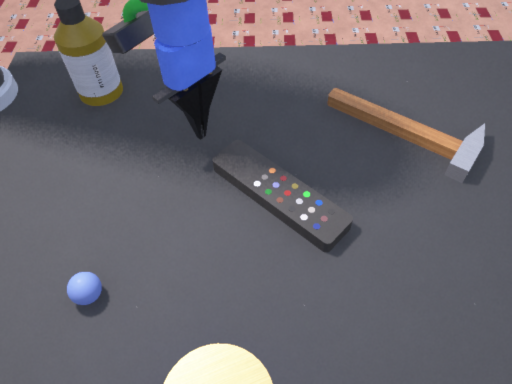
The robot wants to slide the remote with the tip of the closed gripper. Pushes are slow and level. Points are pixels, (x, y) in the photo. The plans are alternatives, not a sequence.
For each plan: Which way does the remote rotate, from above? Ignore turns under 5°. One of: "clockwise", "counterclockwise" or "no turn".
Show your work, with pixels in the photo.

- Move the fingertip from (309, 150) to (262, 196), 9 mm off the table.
Center of mass: (278, 192)
Looking along the push, its line passes 9 mm right of the center of mass.
Pushing on the right turns it counterclockwise.
Answer: counterclockwise

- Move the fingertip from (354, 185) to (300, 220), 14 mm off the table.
Center of mass: (278, 192)
Looking along the push, its line passes 44 mm left of the center of mass.
Pushing on the left turns it clockwise.
Answer: clockwise

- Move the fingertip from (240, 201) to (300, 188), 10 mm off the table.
Center of mass: (278, 192)
Looking along the push, its line passes 2 mm right of the center of mass.
That leaves almost no lever to turn it.
Answer: no turn

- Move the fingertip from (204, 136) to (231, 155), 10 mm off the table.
Center of mass: (278, 192)
Looking along the push, its line passes 2 mm left of the center of mass.
That leaves almost no lever to turn it.
Answer: no turn
